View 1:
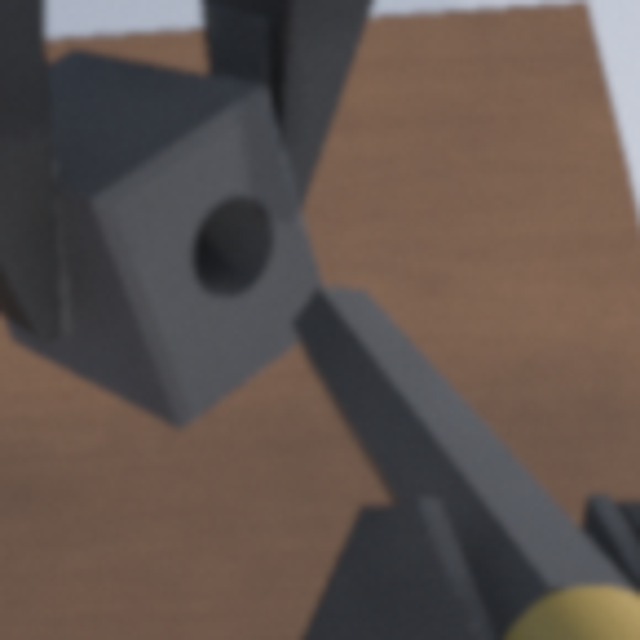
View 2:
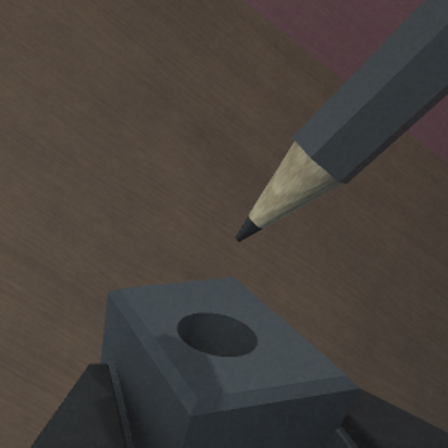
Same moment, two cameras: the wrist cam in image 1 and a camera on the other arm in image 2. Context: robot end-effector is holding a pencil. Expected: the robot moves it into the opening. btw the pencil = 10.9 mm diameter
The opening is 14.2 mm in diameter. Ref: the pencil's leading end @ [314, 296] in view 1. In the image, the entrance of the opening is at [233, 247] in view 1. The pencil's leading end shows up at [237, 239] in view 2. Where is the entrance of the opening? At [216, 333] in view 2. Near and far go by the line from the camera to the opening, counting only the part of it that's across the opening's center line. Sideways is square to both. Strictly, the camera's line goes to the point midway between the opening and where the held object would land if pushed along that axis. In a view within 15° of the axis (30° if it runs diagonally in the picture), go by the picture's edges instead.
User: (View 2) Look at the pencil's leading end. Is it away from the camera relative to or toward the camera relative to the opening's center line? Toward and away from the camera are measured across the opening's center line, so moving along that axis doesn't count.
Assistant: away
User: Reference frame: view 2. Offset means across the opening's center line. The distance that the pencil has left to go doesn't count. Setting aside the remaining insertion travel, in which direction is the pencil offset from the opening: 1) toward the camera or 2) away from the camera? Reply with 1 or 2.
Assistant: 2
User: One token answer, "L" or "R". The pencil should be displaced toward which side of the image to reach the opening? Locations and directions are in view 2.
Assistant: R
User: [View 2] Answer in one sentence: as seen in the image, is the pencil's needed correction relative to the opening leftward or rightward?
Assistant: Its needed correction is rightward.
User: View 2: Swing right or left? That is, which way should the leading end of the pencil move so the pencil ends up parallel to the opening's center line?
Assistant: right
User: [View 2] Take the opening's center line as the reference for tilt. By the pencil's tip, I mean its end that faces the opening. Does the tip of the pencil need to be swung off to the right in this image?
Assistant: Yes.
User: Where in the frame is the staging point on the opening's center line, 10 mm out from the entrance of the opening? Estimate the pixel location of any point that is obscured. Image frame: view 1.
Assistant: [280, 263]
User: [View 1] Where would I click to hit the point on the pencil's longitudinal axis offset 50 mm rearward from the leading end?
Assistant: [399, 412]
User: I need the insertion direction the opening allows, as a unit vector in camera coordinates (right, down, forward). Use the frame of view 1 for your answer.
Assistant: [-0.53, -0.33, 0.78]
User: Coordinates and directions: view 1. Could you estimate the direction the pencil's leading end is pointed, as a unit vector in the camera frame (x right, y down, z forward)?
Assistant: [-0.01, -0.34, 0.94]
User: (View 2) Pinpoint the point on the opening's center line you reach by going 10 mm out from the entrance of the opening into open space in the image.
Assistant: [229, 284]
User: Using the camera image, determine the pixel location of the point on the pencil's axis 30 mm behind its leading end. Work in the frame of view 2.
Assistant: [414, 69]
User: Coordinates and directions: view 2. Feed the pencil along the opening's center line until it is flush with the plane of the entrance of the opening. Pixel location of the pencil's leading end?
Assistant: [214, 325]
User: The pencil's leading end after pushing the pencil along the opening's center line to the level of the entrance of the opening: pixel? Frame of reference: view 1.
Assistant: [232, 267]
